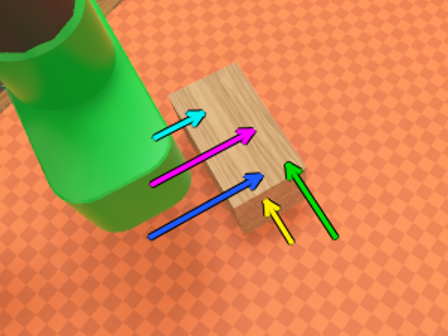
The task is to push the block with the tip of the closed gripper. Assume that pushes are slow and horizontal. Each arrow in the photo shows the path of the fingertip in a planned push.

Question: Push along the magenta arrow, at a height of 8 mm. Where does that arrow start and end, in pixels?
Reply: From [152, 184] to [252, 131]

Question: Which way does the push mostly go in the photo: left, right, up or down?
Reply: right

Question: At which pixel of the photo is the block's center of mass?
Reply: [240, 150]

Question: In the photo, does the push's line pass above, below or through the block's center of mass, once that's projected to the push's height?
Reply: Above it

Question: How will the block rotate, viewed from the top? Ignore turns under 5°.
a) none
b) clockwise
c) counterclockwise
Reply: b
